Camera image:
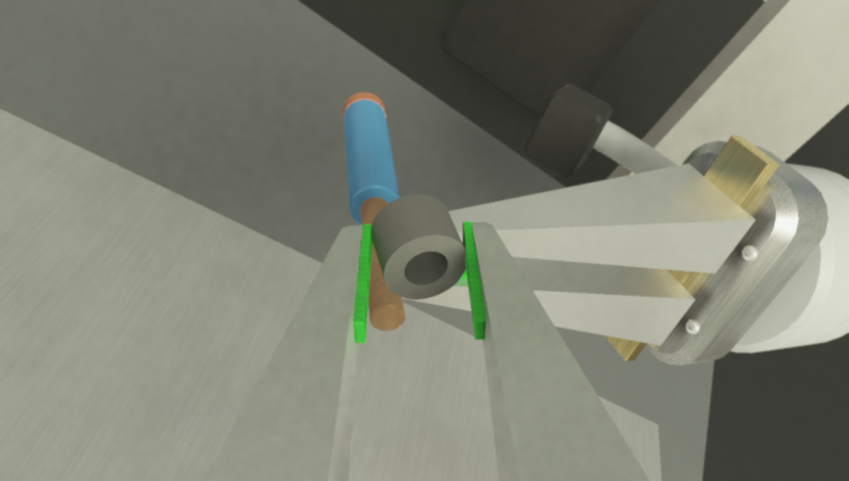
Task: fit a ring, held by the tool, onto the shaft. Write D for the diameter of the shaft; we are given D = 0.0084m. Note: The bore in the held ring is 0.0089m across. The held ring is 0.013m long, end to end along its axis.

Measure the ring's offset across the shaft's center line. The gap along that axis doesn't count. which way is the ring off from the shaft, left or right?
right
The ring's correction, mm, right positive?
-7.9 mm
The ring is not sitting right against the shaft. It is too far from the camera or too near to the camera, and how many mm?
Too near to the camera, by 26.8 mm.
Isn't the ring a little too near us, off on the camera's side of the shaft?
Yes
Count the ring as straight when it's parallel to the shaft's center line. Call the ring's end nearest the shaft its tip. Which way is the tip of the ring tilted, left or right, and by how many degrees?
Left, 7 degrees
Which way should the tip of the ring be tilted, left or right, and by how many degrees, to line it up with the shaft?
Right, 7 degrees
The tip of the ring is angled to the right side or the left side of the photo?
It is angled to the left side.
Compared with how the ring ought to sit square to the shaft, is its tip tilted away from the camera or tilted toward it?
Toward it
